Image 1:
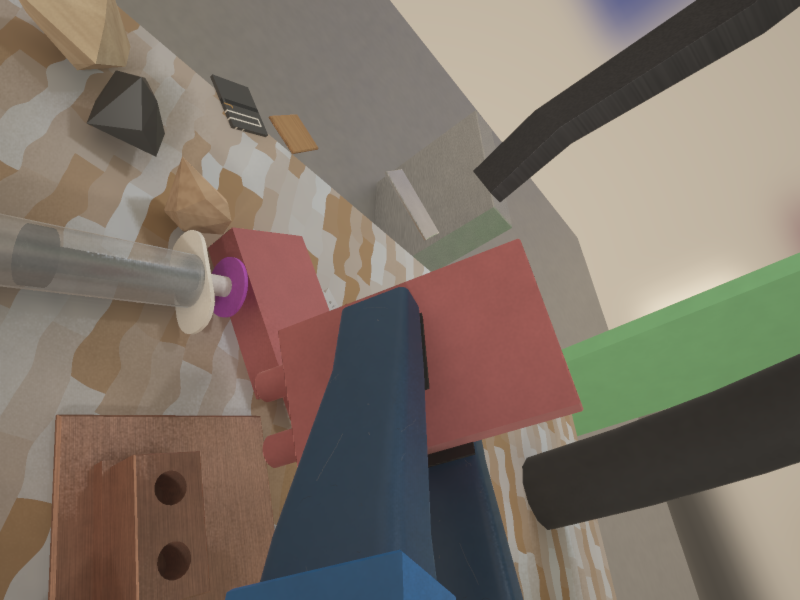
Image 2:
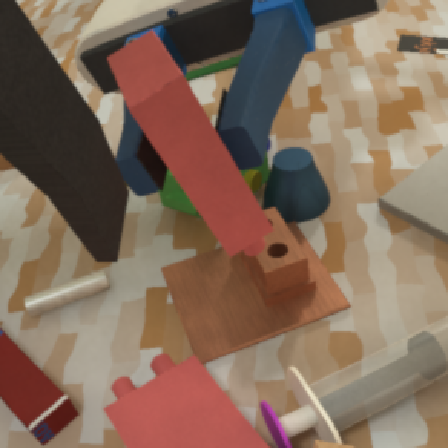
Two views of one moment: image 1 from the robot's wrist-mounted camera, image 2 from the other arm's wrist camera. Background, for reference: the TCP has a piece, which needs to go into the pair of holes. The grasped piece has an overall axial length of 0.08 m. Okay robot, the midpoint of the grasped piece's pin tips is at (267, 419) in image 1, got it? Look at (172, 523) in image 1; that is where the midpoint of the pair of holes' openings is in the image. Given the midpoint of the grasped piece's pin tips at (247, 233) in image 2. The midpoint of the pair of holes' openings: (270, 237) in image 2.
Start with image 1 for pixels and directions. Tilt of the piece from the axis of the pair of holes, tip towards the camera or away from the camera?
towards
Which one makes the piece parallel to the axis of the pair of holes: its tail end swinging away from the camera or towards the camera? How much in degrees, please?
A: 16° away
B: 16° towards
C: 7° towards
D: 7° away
B
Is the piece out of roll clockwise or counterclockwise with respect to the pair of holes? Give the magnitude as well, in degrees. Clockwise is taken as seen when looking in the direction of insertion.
1° counterclockwise
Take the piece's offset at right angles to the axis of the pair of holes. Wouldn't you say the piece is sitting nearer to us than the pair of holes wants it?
No
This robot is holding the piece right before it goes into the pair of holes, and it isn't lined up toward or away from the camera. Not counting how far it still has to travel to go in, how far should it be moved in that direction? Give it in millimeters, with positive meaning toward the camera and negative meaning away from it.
+19.4 mm
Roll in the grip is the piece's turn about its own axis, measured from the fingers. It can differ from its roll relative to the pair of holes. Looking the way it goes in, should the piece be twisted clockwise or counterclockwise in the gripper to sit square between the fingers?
It should be twisted clockwise in the gripper.
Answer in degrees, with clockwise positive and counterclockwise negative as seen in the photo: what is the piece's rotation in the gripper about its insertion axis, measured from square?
-28°
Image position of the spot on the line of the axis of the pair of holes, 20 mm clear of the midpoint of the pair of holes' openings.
(216, 506)
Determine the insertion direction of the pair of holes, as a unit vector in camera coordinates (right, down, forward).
[-0.76, 0.42, 0.49]
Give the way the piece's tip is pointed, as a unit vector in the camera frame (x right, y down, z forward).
[-0.91, 0.34, 0.25]
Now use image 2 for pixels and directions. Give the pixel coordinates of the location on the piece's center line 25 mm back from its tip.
(218, 188)
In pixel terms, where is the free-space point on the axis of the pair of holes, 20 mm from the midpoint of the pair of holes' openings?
(264, 201)
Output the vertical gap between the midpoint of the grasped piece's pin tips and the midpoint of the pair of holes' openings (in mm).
25.0
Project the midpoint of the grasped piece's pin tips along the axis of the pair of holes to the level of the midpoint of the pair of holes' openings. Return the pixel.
(255, 279)
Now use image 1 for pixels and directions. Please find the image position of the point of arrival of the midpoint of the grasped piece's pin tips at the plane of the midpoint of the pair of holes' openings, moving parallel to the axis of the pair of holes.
(215, 444)
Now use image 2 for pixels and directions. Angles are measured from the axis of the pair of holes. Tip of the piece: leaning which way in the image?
Right
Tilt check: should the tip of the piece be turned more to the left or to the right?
left
